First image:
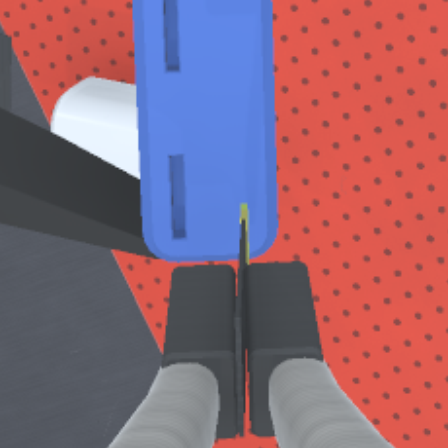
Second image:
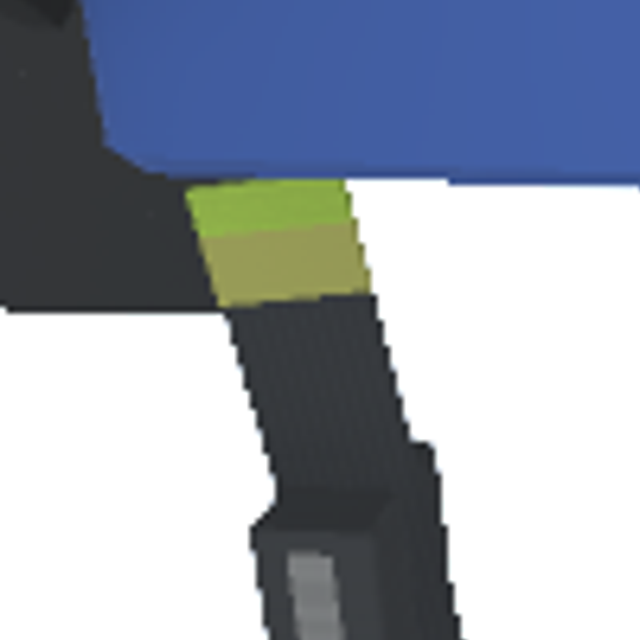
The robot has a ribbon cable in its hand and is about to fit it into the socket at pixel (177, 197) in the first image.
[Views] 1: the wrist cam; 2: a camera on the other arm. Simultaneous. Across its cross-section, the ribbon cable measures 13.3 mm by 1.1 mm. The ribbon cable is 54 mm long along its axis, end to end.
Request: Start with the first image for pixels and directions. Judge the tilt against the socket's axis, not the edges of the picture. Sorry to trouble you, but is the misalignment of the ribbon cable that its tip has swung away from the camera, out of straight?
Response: Yes
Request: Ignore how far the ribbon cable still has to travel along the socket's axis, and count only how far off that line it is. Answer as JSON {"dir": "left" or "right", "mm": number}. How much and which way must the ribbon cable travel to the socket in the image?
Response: {"dir": "left", "mm": 11.3}
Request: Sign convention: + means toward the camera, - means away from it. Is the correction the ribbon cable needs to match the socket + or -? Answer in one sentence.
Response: The correction is +.
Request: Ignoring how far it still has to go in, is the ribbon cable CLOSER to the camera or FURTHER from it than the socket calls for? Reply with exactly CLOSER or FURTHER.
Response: FURTHER
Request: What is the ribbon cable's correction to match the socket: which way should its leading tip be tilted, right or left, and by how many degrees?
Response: Left, 2 degrees
